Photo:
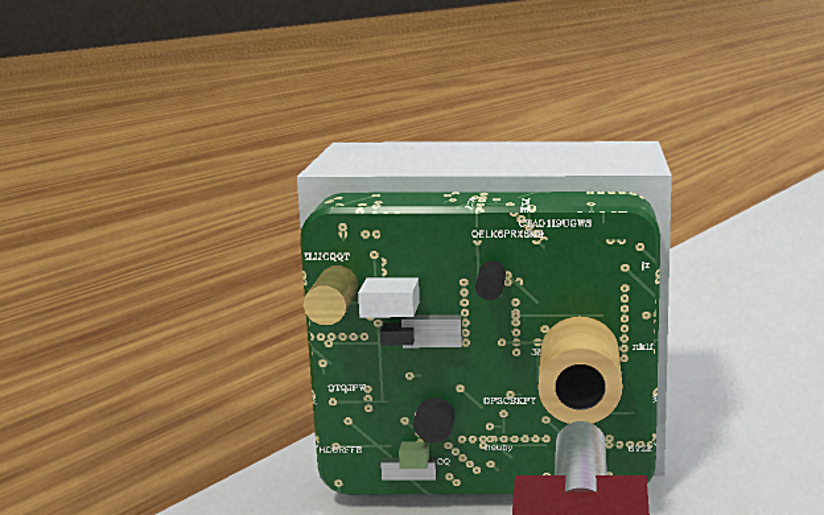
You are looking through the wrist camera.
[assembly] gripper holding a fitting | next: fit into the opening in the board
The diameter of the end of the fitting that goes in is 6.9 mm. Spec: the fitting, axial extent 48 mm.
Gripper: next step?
Swing the fitting's back end 3.8 degrees toward the viewer, pivoting on its tip. Move the fitting 2.9 mm away from the viewer. Then push it straight in.
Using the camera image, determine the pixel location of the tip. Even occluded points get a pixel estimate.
(580, 441)
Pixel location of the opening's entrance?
(580, 387)
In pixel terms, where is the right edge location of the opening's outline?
(604, 386)
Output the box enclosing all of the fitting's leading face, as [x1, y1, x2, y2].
[556, 420, 605, 462]
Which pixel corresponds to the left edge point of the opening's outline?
(556, 387)
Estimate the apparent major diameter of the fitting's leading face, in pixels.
49
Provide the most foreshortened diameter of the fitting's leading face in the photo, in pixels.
42
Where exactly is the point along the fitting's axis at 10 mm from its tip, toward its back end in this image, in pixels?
(580, 490)
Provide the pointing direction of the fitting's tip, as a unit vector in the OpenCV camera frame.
[0.00, -0.29, 0.96]
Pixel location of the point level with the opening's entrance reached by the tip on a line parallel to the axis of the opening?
(579, 371)
